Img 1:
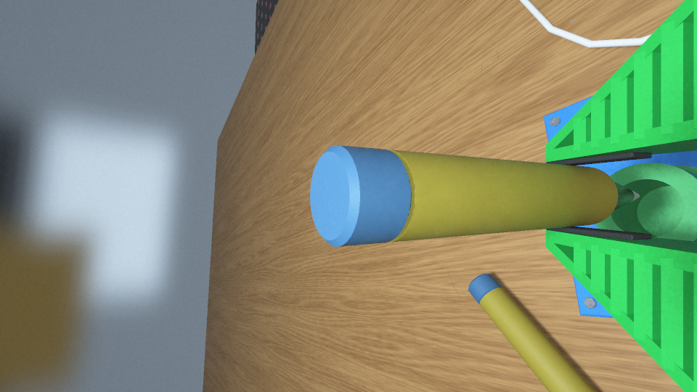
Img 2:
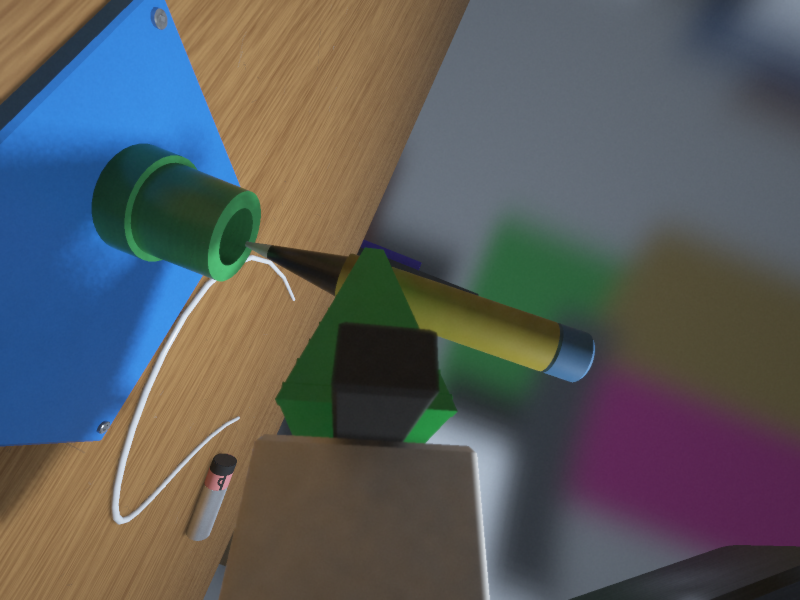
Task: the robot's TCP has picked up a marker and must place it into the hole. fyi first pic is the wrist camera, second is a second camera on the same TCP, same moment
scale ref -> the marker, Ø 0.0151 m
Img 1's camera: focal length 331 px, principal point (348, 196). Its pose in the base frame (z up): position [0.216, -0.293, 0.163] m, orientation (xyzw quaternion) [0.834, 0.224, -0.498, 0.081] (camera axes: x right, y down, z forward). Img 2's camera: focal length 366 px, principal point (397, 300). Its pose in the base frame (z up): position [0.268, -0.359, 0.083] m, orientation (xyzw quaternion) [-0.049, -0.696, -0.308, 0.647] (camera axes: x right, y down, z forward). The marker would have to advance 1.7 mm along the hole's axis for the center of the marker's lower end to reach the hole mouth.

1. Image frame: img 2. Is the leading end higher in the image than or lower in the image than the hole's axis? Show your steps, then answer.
Leading end at (246, 243), hole at (237, 237)
Gap along the axis ≈ 1.7 mm
Pushed straight in, it lands at (241, 241)
Its miss has a component of 2.7 px toward the bottom of the picture
Scale that way ≈ 3.35 px/mm
Offset = 2.7 / 3.35 = 0.8 mm
Final answer: Lower
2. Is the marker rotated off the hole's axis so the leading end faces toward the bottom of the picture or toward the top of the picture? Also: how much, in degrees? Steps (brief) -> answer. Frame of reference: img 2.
Leading end at (246, 243)
50 mm back along its center line: (402, 297)
If it were straight, that would be at (399, 304)
The difference has a component of 7.3 px toward the top of the picture
At about 3.31 px/mm, that's 7.3 / 3.31 = 2.2 mm
Its back end leans asin(2.2 / 50) = 3° that way, so its leading end points toward the bottom of the picture
Final answer: 3 degrees down
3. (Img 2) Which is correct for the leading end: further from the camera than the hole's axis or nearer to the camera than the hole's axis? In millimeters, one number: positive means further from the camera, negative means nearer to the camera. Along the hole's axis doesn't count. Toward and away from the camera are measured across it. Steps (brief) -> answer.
Img 2: leading end at (246, 243), hole at (237, 237)
Img 1: leading end at (636, 195), hole at (644, 208)
Let g be the gap along the axis, d the offset away from img 2's camera, and s the offset downward in img 2
s ≈ 0.8 mm
In img 2 it looks 3.1 mm out along the axis: 0.92 g + 0.4 d = 3.1
In img 1 it looks -3.3 mm across the axis (down is positive): -0.73 d - 0.68 s = -3.3
Solving: g = 1.7 mm, d = 3.8 mm
Final answer: +3.8
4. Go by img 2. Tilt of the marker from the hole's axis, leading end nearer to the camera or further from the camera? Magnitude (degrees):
4 degrees further
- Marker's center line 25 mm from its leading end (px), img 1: (596, 195)
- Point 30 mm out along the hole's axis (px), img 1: (594, 200)
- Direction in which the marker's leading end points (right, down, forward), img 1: [0.87, 0.00, 0.50]
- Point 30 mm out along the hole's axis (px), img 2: (332, 274)
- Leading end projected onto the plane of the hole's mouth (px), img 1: (639, 196)
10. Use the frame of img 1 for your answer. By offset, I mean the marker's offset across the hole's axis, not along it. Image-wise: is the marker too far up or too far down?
Too far up
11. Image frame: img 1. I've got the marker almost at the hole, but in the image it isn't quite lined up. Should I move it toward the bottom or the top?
bottom
